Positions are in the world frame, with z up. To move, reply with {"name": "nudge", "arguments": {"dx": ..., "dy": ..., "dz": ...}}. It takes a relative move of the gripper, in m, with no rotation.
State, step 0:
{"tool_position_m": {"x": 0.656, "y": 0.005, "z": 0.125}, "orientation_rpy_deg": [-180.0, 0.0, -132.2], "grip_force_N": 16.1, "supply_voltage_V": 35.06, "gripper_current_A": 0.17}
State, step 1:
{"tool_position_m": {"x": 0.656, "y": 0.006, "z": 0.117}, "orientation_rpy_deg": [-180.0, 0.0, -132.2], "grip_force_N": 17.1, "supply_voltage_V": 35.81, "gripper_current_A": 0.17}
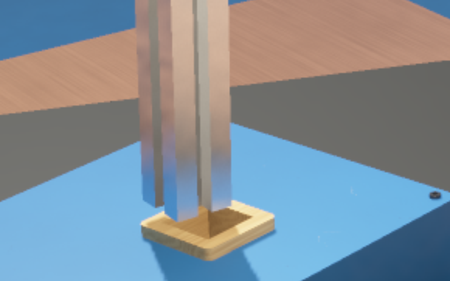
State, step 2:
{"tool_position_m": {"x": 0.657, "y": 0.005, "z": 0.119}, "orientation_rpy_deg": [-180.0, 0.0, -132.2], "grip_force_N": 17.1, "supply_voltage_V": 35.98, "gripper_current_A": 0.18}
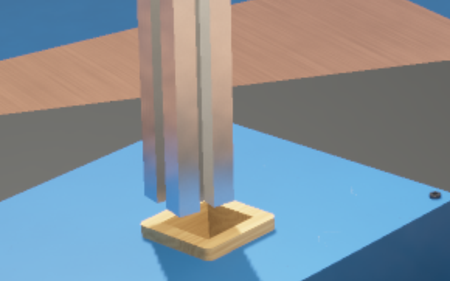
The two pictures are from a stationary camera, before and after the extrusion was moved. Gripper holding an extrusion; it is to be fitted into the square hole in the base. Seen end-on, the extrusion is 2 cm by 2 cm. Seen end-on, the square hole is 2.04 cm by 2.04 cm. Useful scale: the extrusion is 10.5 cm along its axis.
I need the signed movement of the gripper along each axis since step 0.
{"x": 0.001, "y": 0.000, "z": -0.006}
